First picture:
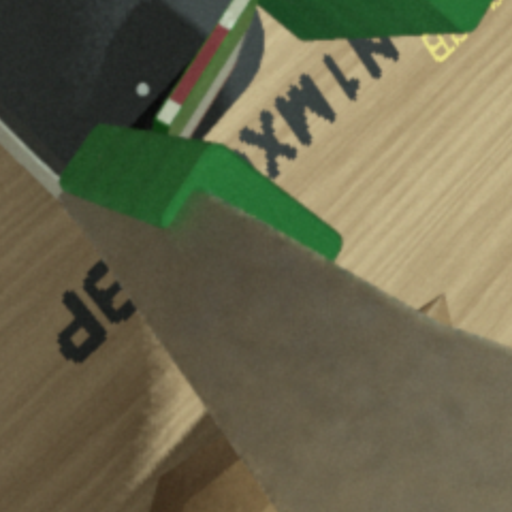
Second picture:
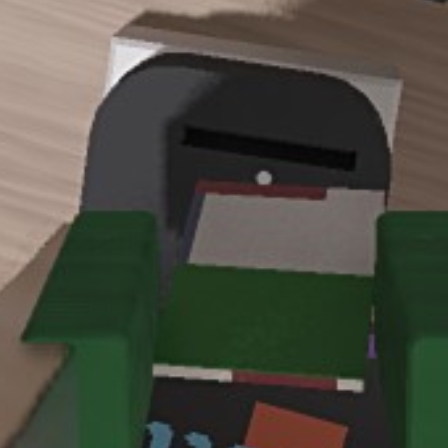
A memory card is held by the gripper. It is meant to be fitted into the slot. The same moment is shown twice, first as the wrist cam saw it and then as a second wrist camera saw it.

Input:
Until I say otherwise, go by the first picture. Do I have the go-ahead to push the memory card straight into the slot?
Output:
No. Tilt the memory card's back end 19° toward the bottom of the picture and 20° further from the camera, pivoting on its leading end. Turn it 8° clockwise, as seen from its back end. Move the memory card 2.3 mm toward the top of the picture and 3.1 mm further from the camera. Then guide it straight in.
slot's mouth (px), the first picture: (159, 107)
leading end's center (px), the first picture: (190, 124)
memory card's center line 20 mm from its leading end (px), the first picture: (203, 77)
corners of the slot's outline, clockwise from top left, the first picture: (200, 48), (212, 61), (115, 169), (103, 156)
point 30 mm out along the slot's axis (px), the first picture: (240, 111)
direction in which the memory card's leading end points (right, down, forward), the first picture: [-0.13, 0.38, 0.92]
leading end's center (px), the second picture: (290, 191)
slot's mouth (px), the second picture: (268, 148)
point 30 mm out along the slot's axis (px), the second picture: (259, 199)
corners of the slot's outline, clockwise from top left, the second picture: (183, 124), (357, 151), (354, 172), (180, 145)
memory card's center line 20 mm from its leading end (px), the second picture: (269, 301)
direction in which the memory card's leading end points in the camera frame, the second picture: [0.15, -0.57, 0.81]
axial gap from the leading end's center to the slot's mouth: 19.9 mm
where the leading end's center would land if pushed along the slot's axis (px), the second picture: (294, 157)
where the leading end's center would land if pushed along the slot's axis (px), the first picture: (141, 120)
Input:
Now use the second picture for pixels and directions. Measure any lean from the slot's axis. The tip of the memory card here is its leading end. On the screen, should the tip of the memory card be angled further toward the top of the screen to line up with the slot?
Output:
No
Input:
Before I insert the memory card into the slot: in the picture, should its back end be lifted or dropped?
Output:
Lifted
